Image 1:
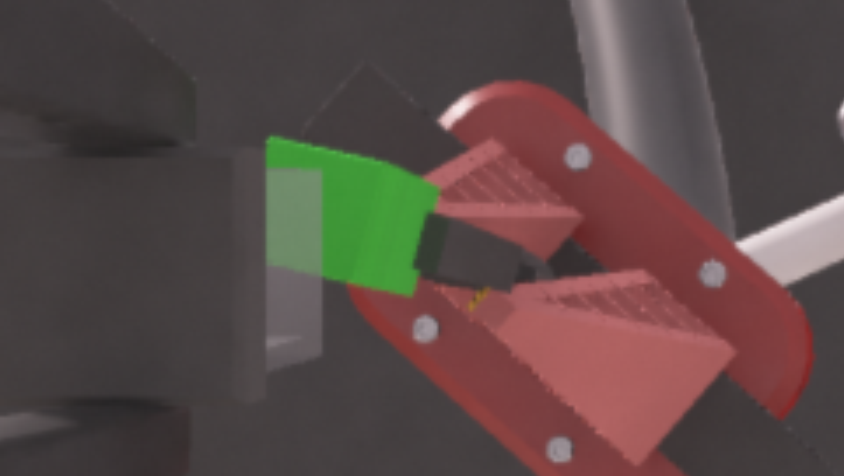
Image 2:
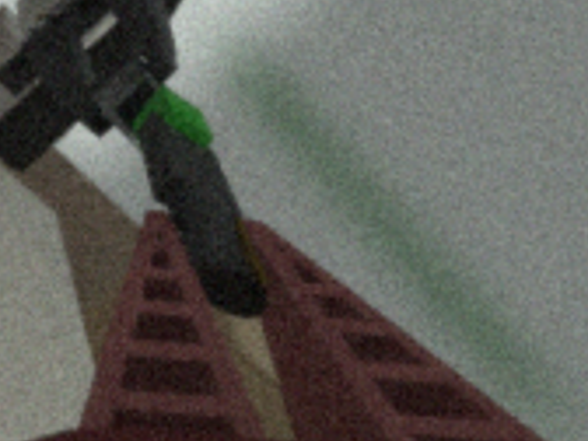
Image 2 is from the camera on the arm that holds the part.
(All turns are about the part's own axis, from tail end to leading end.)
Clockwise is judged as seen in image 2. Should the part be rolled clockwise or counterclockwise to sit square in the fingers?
counterclockwise
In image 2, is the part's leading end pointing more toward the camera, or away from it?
away
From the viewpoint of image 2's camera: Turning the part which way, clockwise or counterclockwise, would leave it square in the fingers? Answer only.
counterclockwise
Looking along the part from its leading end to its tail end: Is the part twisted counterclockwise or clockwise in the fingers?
counterclockwise
